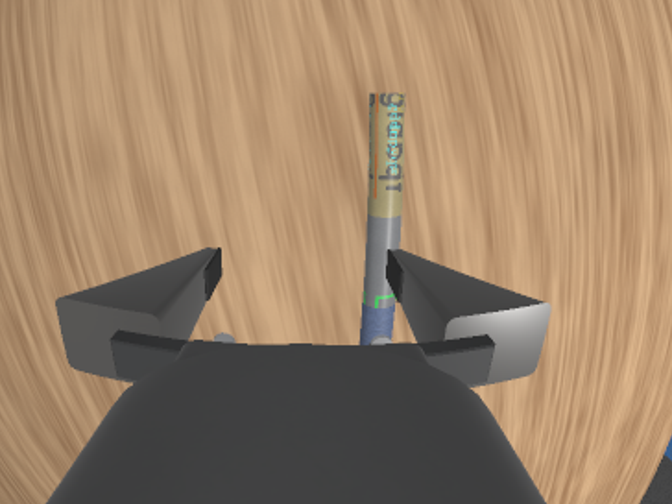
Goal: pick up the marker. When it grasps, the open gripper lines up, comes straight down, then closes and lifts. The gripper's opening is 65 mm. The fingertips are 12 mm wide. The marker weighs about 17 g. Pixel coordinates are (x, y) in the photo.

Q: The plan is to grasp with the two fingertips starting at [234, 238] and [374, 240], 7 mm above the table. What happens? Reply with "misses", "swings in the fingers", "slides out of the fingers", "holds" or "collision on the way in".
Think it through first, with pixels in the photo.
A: Way in: a finger hits the marker at [385, 255].
Answer: collision on the way in
